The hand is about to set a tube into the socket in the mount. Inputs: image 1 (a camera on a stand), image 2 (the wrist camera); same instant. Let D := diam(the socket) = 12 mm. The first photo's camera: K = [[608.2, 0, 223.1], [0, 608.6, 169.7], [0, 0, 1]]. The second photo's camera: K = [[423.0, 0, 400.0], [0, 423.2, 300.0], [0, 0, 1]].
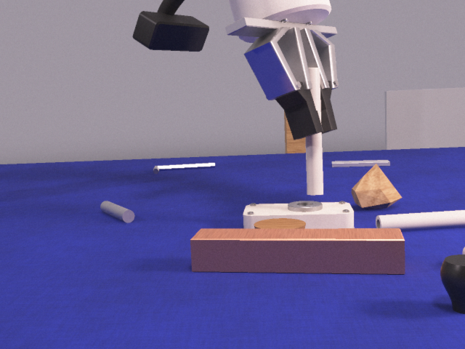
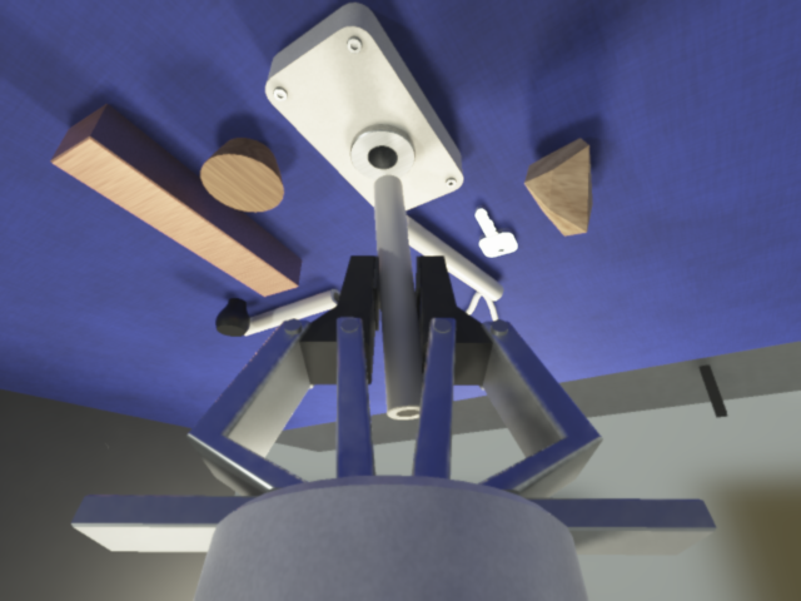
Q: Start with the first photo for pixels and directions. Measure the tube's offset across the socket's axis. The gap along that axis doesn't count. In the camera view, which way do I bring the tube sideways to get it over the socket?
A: To the left
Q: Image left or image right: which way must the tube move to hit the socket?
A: Image left
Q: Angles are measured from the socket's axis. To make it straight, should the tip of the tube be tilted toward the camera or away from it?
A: The tip should be tilted 6° away from the camera.
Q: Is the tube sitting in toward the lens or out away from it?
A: in
